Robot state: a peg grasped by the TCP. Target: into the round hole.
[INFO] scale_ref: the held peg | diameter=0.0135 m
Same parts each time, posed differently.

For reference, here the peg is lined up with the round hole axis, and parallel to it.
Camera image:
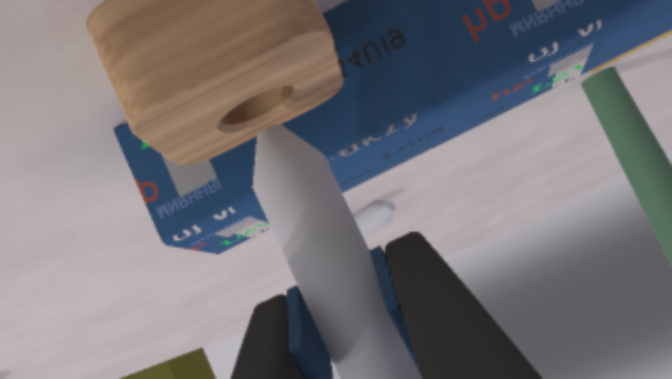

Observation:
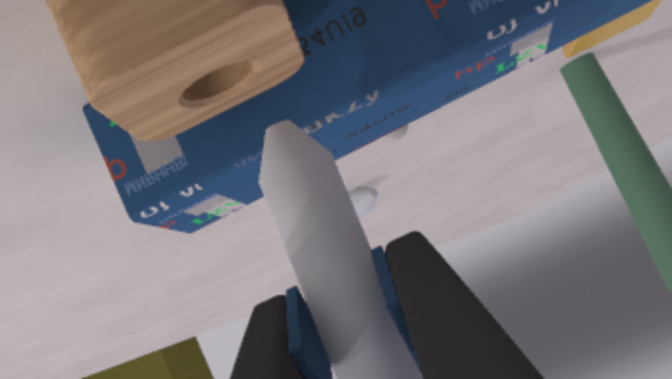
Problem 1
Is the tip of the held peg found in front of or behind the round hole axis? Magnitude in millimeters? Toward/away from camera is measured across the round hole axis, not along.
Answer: 1.2 mm in front

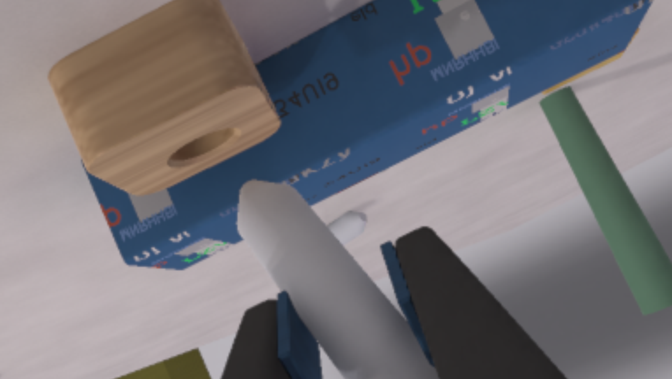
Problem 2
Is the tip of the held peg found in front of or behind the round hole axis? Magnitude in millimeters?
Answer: 1.4 mm in front
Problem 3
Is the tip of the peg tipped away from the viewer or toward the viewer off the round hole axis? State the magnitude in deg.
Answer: 33° away

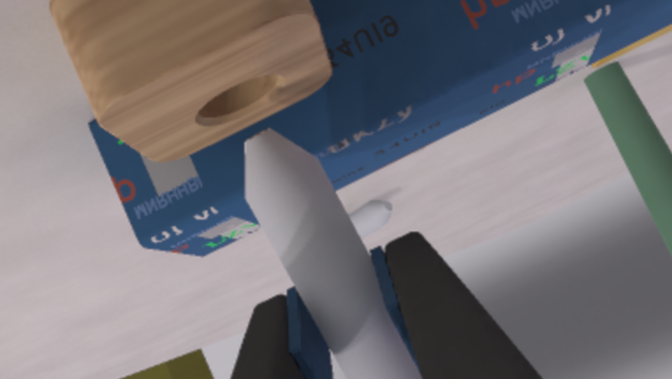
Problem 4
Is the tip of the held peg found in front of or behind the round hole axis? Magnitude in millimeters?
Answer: 1.7 mm behind
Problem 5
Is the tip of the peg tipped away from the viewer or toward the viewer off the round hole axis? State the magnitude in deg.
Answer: 19° toward

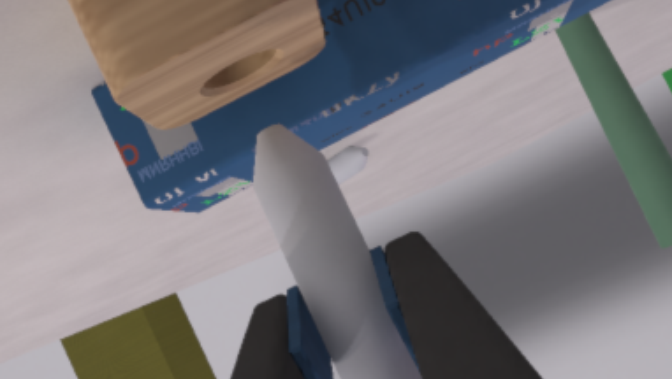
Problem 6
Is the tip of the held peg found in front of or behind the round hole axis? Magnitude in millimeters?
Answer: 2.3 mm behind
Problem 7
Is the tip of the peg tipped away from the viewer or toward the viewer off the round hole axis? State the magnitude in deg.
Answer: 5° away

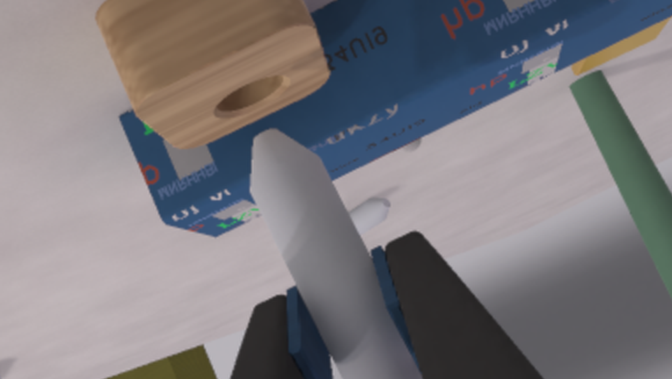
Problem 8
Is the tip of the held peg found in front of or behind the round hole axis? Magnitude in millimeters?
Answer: 11.7 mm in front
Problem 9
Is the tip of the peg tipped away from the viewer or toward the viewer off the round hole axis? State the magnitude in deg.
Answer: 3° away

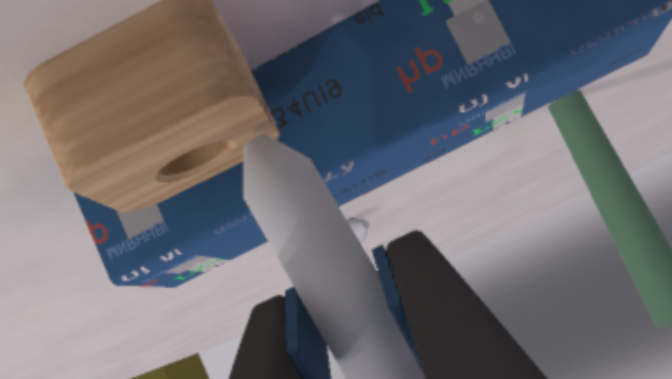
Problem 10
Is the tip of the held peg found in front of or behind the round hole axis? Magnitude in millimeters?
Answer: 3.5 mm in front
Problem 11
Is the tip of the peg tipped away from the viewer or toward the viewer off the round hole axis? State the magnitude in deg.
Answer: 5° away

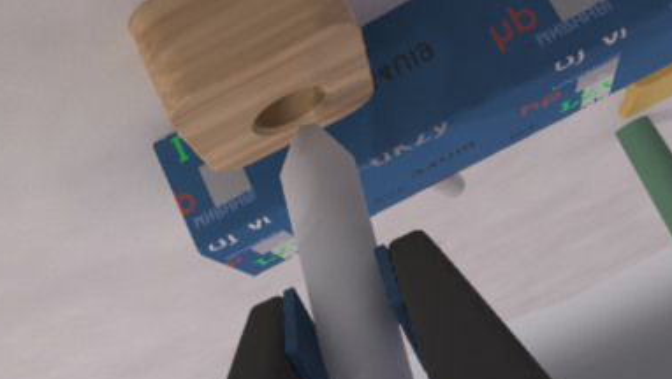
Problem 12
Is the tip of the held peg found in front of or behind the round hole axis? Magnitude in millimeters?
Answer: 1.8 mm behind
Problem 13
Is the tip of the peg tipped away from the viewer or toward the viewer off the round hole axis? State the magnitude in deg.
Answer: 9° away
